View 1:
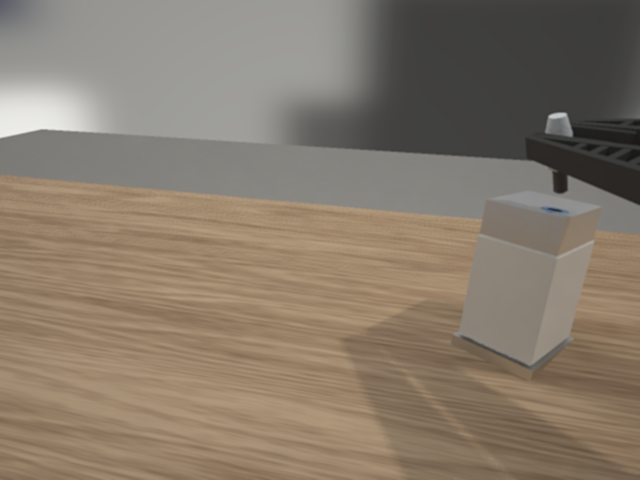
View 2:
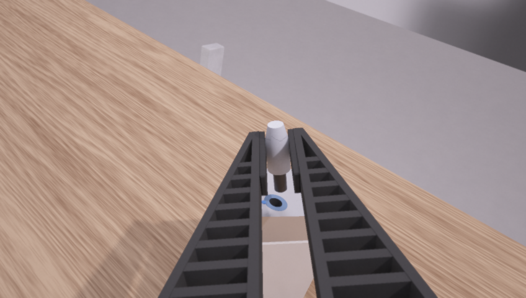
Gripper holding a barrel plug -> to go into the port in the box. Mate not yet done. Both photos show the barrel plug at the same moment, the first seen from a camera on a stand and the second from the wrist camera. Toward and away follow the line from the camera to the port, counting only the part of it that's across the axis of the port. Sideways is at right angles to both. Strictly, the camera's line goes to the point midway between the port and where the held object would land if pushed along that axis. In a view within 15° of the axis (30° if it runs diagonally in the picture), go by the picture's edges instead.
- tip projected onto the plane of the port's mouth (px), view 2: [275, 203]
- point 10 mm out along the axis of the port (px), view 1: [560, 185]

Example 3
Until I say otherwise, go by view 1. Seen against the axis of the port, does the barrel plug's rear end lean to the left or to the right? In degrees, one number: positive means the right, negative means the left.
-13
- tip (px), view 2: [280, 190]
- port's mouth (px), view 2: [275, 202]
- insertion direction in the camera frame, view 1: [-0.09, 0.95, 0.31]
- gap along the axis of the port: 8 mm
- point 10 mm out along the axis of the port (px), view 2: [282, 184]
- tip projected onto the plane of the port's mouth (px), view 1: [556, 210]

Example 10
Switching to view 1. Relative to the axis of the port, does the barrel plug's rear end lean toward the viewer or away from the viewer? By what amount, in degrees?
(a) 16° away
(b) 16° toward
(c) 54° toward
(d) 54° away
b
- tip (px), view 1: [560, 192]
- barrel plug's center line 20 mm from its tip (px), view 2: [277, 149]
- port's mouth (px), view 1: [554, 210]
